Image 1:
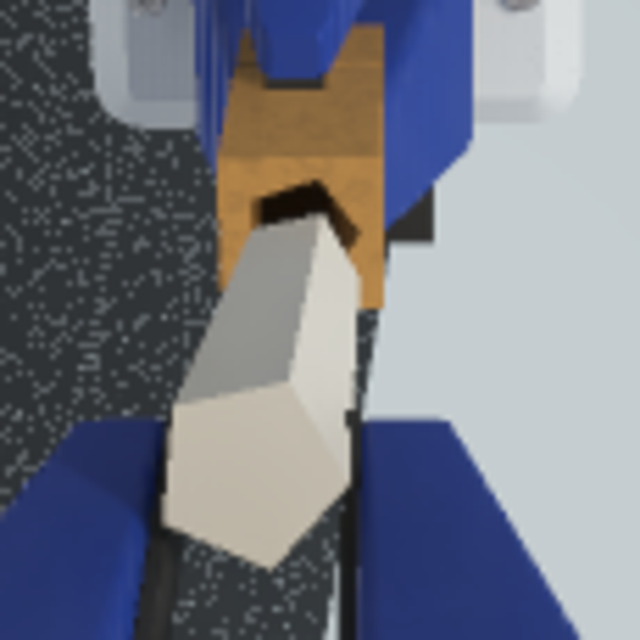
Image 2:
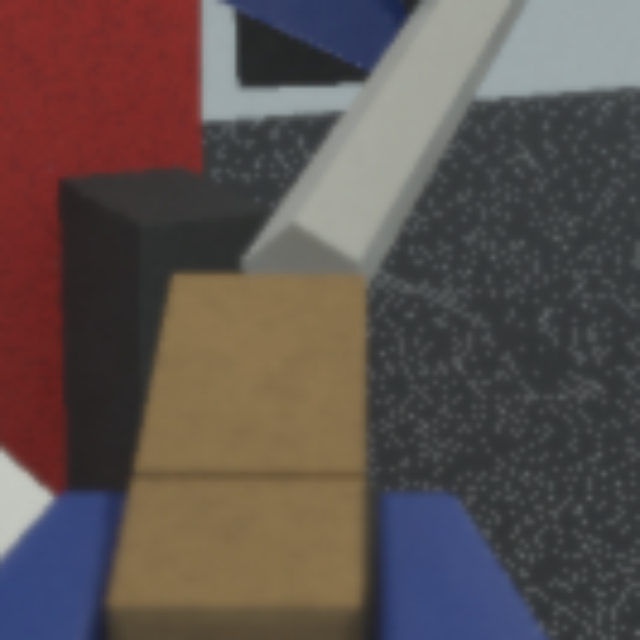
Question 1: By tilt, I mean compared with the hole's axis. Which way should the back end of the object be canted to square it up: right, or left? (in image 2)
It should be canted left.
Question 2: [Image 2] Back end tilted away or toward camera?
toward
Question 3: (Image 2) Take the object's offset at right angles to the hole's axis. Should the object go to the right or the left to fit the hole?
It should go to the left.
